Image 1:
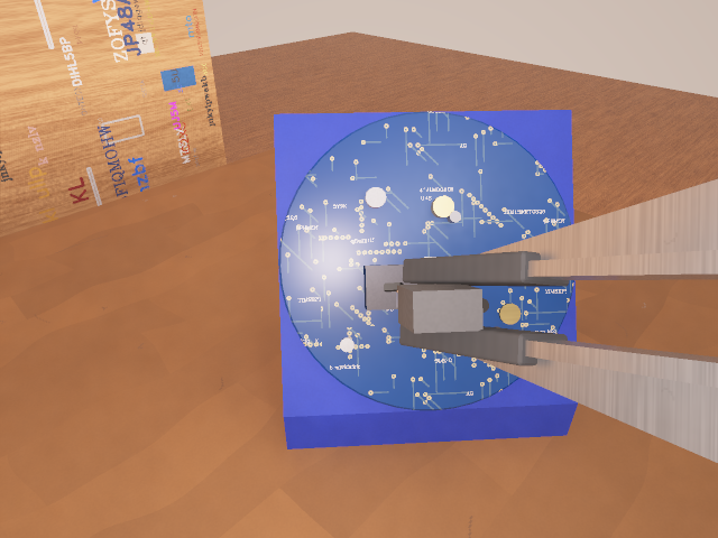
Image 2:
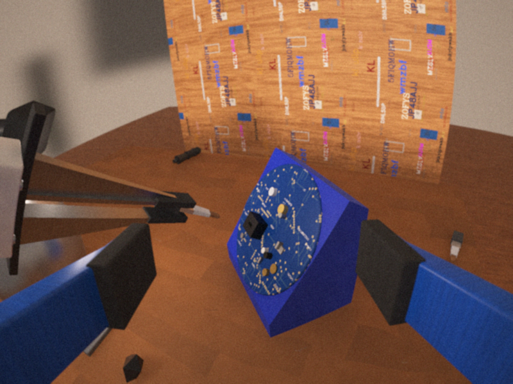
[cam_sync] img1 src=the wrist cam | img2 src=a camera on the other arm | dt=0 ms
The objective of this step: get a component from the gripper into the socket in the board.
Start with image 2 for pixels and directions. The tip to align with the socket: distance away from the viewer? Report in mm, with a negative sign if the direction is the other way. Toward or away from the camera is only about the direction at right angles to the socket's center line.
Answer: 0.0
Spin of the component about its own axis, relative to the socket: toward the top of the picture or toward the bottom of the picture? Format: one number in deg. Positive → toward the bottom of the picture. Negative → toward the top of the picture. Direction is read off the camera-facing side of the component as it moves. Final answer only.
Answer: 0
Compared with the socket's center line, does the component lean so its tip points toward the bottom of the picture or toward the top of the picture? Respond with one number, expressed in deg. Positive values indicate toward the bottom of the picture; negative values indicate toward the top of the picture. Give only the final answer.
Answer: 0
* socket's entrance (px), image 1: [393, 287]
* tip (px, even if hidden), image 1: [406, 292]
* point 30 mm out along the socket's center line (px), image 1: [406, 292]
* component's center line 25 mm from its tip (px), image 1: [421, 299]
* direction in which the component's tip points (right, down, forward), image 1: [-0.05, -0.02, 1.00]
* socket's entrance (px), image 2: [249, 224]
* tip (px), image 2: [219, 216]
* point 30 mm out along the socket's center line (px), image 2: [218, 215]
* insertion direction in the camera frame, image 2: [0.82, 0.27, 0.50]
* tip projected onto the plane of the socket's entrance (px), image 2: [249, 224]
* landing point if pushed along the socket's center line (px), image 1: [394, 287]
